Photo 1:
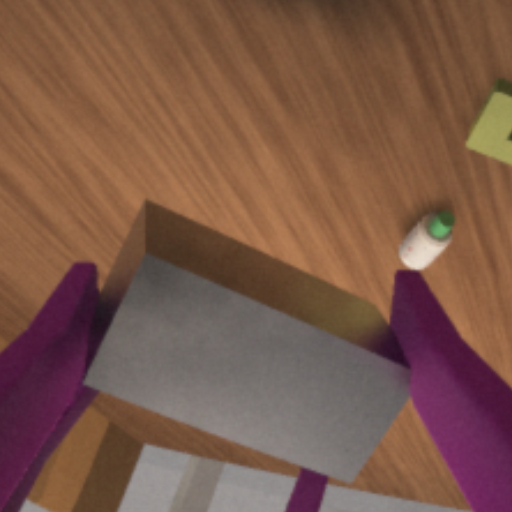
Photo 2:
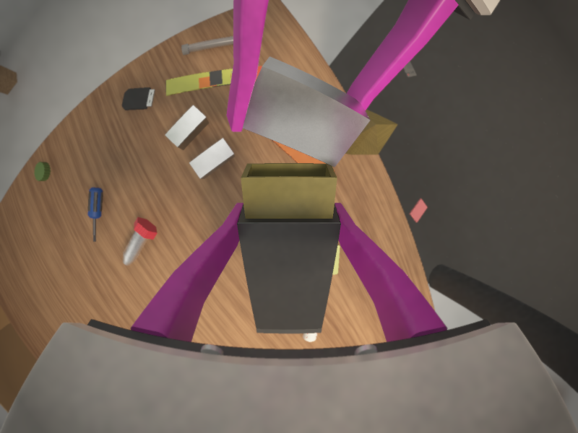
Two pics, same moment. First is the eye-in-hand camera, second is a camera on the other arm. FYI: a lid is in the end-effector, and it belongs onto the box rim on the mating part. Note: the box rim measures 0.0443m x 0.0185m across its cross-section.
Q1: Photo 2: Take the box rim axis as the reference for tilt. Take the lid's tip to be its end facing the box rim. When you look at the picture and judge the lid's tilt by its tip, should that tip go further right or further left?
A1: The tip should go further right.
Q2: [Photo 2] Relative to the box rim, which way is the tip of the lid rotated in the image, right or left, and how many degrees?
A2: Left, 25 degrees
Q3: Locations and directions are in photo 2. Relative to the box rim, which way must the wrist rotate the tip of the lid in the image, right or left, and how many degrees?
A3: Right, 25 degrees
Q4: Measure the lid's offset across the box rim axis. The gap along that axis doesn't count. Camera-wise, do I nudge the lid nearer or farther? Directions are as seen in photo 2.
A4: nearer
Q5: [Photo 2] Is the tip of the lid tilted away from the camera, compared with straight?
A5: Yes
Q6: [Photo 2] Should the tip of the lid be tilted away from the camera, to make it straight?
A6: No
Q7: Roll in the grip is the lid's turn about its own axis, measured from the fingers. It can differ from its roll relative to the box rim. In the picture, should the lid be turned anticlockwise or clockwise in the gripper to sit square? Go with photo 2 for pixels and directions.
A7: anticlockwise
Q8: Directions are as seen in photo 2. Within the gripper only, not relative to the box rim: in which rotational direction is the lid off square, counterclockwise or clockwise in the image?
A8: Clockwise
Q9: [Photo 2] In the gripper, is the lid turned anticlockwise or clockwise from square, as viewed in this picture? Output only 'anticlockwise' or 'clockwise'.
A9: clockwise
